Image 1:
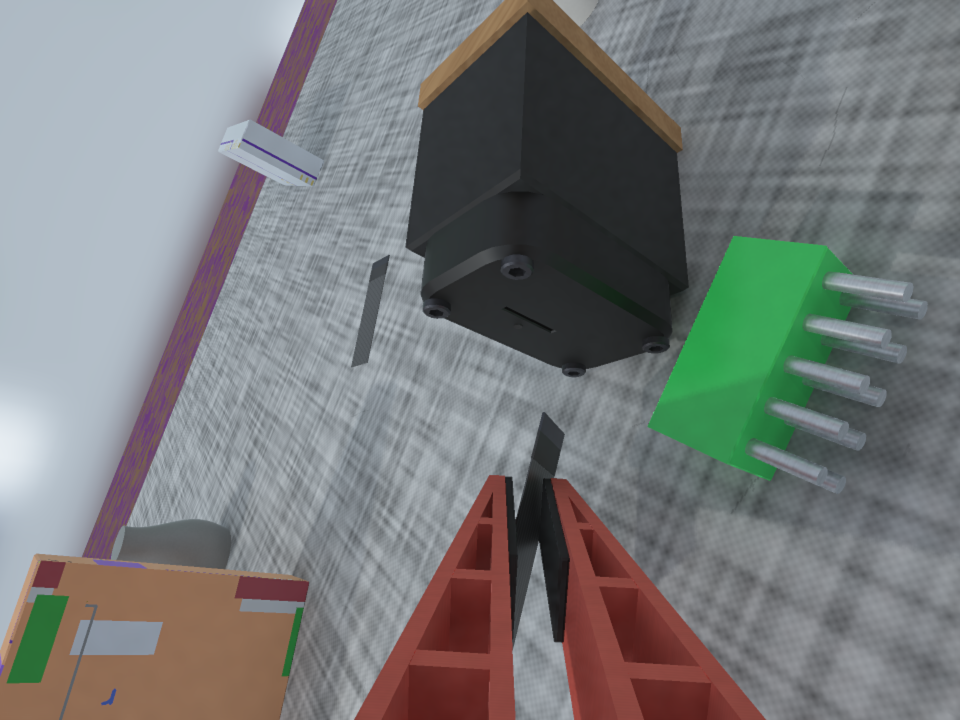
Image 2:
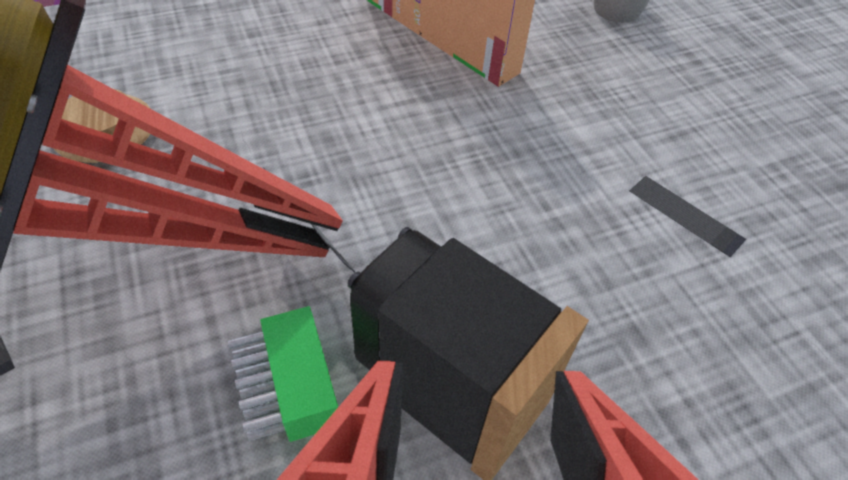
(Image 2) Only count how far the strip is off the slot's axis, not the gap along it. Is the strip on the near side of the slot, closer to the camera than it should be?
No
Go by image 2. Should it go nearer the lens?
Yes
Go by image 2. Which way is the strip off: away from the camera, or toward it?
away
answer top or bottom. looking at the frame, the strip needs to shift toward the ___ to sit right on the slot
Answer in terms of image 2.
top
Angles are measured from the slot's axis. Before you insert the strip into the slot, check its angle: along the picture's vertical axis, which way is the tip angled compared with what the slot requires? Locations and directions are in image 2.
Down
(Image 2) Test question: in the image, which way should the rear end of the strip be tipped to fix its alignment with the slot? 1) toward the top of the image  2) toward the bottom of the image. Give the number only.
2
